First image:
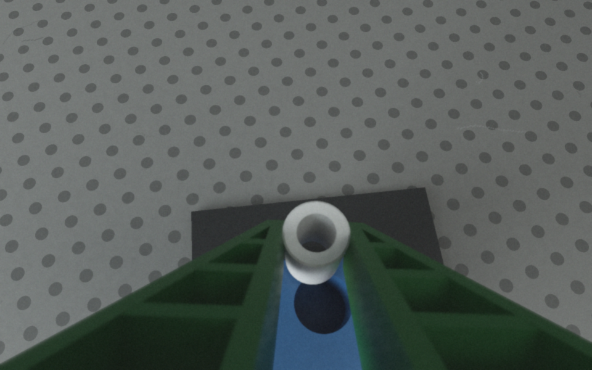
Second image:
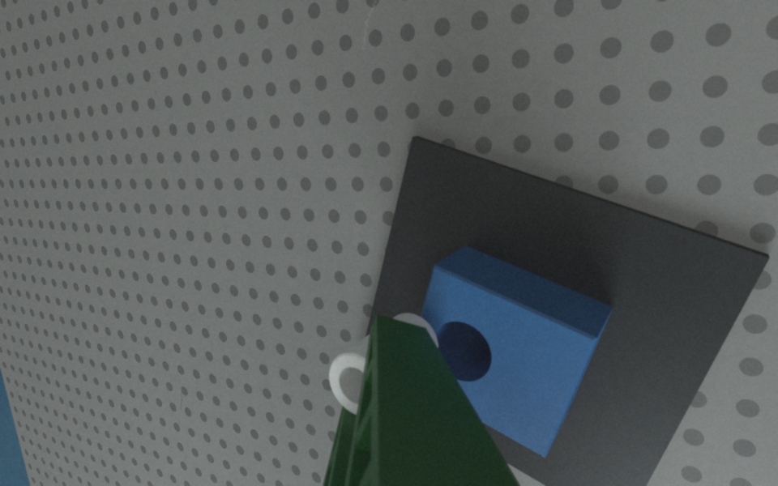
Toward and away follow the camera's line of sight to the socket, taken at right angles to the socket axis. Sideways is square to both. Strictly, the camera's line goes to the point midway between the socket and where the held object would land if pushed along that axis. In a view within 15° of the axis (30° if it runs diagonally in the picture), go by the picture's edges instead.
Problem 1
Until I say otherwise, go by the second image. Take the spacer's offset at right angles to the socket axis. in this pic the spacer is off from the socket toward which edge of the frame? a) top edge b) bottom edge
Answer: a

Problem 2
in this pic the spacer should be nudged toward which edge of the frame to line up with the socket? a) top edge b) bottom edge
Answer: b

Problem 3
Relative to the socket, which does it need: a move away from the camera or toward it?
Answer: toward

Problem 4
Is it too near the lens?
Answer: No

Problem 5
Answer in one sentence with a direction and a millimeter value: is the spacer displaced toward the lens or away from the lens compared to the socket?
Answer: It is displaced 7.8 mm away from the lens.
